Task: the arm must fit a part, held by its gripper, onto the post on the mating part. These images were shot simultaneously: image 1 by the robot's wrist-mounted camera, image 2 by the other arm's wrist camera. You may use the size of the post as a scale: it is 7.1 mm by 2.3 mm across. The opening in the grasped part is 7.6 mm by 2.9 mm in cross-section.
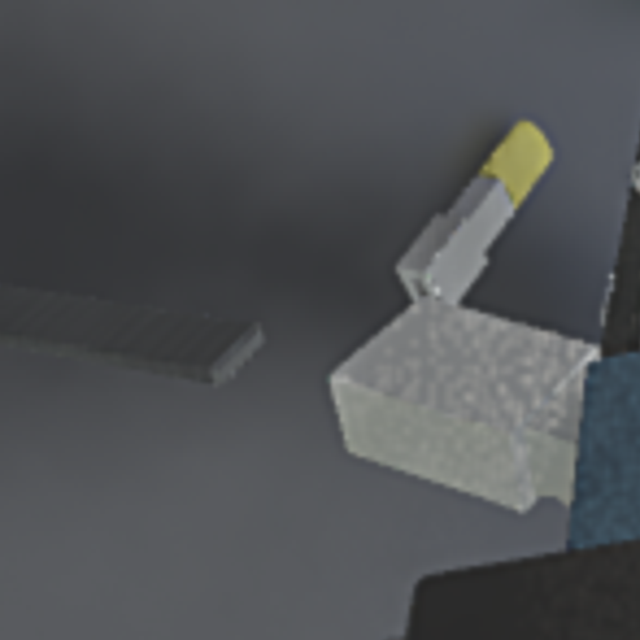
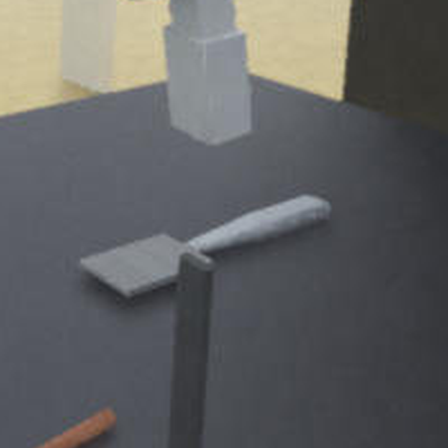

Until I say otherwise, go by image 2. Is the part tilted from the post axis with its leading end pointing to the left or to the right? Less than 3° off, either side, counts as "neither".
right
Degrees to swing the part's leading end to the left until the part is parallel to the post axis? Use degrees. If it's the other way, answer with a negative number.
7
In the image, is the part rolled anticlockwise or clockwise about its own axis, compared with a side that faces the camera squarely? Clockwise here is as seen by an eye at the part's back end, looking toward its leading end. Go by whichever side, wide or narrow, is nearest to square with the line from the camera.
anticlockwise
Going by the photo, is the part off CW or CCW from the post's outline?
It's off 8° CW.
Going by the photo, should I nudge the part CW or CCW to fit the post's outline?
Nudge it 8° CCW.
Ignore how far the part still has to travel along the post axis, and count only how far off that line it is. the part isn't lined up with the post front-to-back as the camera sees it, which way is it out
back, away from the camera
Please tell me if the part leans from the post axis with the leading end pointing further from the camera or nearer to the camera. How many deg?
further, 4°
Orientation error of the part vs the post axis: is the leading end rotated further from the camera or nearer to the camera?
further
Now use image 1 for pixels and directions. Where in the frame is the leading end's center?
(385, 372)
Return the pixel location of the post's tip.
(242, 355)
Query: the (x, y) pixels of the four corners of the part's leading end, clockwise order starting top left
(325, 375), (423, 293), (438, 370), (346, 454)
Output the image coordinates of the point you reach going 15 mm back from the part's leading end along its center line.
(538, 420)
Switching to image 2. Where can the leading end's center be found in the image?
(211, 129)
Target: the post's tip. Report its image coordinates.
(196, 259)
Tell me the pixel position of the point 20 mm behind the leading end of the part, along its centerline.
(202, 12)
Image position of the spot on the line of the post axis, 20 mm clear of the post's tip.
(203, 142)
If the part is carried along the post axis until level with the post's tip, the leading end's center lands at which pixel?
(203, 246)
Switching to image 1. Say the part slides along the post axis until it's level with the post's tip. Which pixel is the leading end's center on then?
(202, 342)
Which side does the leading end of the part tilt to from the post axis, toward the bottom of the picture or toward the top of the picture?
up
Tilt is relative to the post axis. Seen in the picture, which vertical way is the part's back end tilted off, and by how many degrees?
Down, 7°
